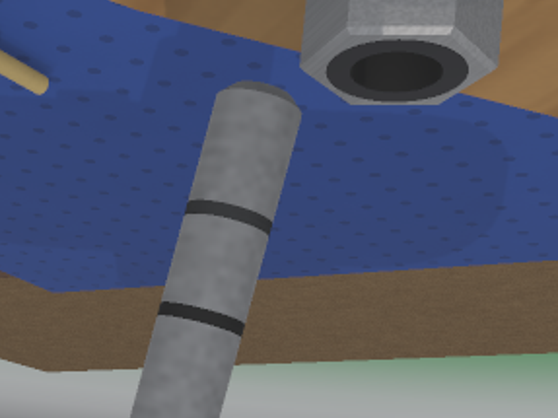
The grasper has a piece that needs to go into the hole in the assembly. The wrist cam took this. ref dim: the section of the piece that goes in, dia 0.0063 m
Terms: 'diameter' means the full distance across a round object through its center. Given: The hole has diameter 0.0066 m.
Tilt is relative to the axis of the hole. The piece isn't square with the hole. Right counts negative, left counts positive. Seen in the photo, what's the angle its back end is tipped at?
10°

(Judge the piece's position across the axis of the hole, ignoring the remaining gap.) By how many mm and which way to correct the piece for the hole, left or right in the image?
9.3 mm right

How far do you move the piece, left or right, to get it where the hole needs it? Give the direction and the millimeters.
9.3 mm right

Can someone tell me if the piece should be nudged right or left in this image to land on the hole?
It should be nudged right.

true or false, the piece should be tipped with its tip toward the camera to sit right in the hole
false

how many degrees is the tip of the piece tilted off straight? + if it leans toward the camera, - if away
+5°
